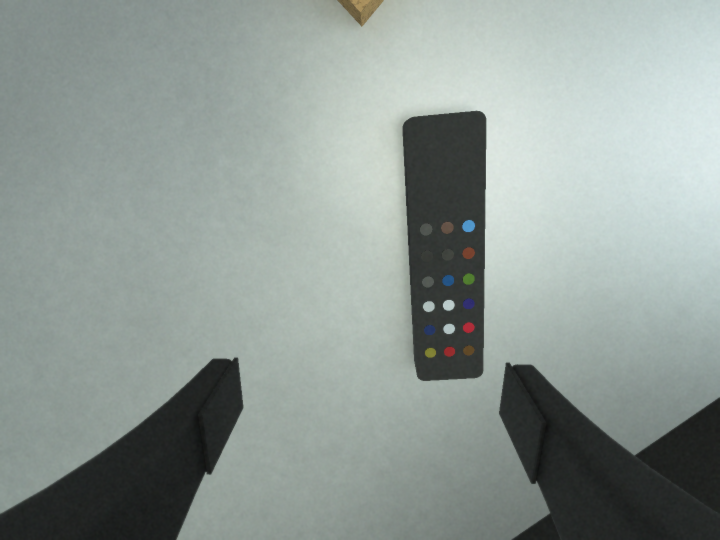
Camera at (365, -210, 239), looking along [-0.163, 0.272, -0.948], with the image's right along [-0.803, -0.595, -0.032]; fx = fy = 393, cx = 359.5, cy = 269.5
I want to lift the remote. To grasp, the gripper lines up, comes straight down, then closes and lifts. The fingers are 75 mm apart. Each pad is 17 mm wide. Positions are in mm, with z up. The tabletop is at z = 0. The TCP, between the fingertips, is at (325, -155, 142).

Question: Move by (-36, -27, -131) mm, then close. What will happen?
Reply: It's held firmly, and lifts cleanly.

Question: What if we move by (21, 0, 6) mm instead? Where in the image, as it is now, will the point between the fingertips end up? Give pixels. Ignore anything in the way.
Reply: (307, 358)

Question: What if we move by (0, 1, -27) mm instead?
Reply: (368, 343)
